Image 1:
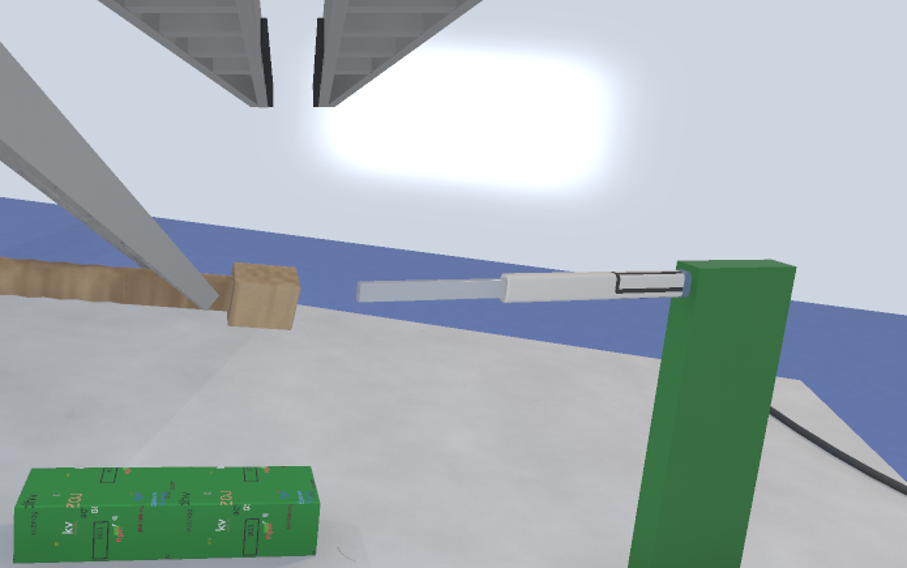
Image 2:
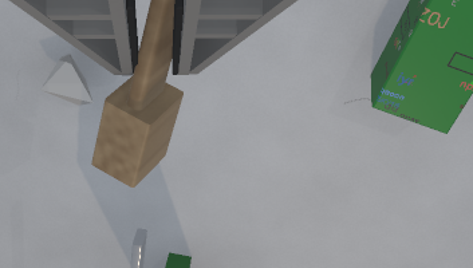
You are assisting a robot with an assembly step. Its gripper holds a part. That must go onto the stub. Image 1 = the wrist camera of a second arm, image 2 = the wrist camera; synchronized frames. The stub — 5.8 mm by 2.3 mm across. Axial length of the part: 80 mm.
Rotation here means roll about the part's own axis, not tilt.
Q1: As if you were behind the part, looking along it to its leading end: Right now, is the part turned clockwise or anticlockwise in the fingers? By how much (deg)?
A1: Clockwise, 31°
